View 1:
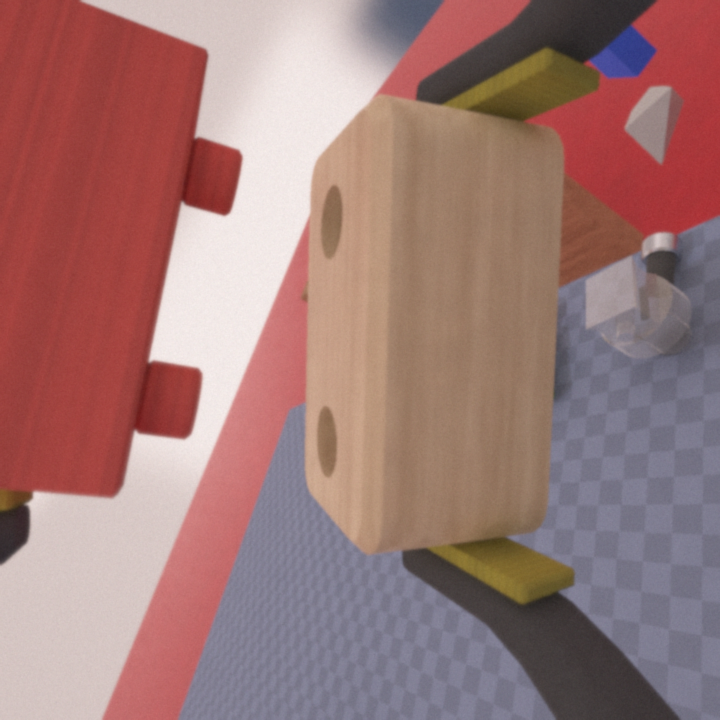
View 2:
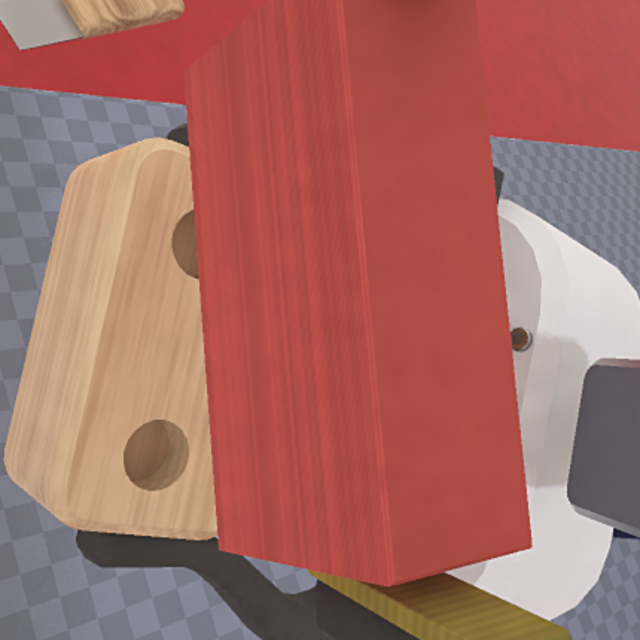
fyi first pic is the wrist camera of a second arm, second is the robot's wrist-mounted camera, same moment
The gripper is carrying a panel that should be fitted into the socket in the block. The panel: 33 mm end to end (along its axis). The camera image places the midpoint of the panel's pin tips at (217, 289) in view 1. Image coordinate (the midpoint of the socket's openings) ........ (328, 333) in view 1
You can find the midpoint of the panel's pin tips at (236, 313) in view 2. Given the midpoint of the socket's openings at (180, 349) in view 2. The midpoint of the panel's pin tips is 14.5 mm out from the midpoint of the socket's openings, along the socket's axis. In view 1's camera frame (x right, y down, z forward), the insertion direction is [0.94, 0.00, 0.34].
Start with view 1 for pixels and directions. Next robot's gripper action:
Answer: Swing the panel's tail end 10 deg toward the bottom of the picture, pivoting on its leading end. Twist it 13 deg clockwise, as seen from its tail end. Shift the panel 5 mm toward the bottom of the picture and 1 mm to the near side. Then push it straight in.
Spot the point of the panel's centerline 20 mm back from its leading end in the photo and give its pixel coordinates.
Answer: (39, 248)
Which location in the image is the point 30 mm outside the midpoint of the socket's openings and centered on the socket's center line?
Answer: (79, 327)
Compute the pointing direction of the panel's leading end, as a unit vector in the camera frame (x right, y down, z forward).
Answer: [0.92, 0.18, 0.35]
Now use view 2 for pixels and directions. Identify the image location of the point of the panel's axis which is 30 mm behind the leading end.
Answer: (418, 266)
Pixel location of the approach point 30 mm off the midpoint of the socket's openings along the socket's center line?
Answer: (309, 371)
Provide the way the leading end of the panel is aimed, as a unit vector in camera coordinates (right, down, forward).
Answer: [-0.56, 0.11, 0.82]
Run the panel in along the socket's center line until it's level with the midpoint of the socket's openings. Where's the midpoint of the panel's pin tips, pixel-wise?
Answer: (182, 309)
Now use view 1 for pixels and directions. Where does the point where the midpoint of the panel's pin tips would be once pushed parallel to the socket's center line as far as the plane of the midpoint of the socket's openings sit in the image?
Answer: (327, 294)
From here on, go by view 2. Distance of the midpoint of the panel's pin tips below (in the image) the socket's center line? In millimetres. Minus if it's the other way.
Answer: -5
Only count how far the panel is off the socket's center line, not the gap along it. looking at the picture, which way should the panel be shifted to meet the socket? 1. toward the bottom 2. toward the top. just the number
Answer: 1
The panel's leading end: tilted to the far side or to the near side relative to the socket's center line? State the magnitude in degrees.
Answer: Near side, 1 deg
